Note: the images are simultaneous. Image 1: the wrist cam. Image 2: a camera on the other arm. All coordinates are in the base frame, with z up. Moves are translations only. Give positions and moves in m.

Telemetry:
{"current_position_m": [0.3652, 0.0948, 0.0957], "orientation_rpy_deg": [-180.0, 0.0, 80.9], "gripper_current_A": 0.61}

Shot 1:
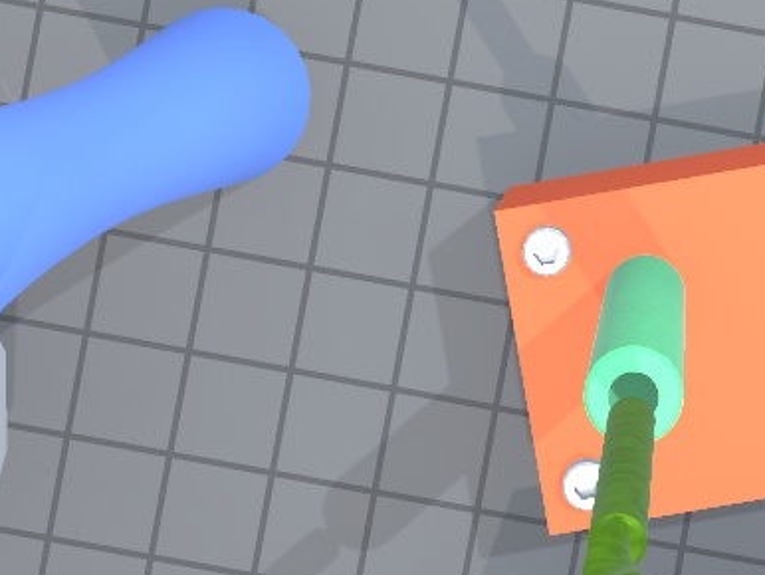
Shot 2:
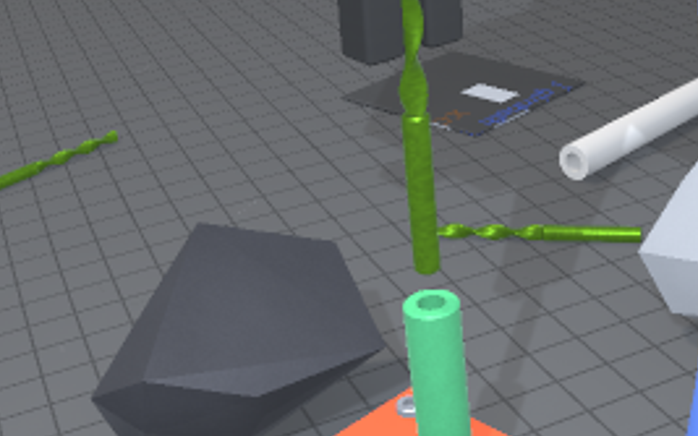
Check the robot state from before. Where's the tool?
[0.3652, 0.0948, 0.0957]
